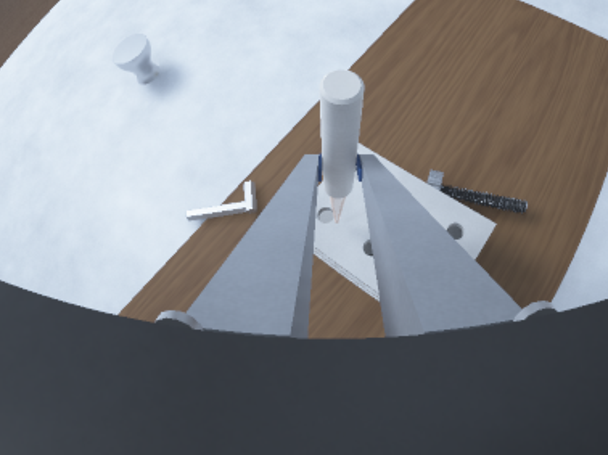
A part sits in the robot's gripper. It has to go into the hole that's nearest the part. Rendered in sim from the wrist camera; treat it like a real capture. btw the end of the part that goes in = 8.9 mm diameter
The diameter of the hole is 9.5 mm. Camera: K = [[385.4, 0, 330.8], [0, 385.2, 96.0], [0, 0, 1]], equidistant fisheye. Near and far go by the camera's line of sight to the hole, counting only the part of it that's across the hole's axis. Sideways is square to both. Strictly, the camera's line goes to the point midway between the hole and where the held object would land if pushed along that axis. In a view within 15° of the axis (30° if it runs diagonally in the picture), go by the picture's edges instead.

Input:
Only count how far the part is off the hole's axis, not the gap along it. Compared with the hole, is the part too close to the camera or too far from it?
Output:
Too close
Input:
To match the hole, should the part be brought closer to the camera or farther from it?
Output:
Farther
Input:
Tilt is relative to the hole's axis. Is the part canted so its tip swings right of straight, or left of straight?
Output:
Left
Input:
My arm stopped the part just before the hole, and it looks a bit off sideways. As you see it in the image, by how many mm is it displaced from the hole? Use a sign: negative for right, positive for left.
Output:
-3.6 mm
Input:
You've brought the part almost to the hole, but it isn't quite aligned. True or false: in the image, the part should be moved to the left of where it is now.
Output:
True
